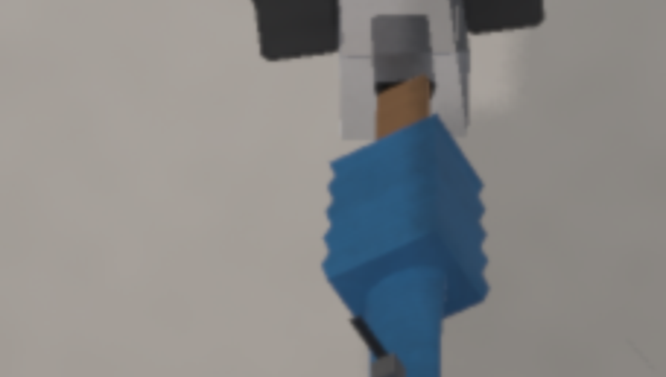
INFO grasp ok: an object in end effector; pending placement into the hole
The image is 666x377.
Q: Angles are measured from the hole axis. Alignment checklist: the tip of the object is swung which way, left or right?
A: right
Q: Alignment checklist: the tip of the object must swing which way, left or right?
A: left
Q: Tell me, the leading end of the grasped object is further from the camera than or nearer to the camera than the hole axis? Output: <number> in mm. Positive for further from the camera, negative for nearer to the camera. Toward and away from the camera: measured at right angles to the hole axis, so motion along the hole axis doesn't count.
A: -1.5
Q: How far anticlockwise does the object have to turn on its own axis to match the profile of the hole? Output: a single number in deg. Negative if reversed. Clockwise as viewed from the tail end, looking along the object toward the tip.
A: -29
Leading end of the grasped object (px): (407, 94)
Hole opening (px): (405, 96)
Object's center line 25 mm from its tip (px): (405, 340)
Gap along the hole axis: 2.0 mm
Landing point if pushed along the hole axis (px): (406, 79)
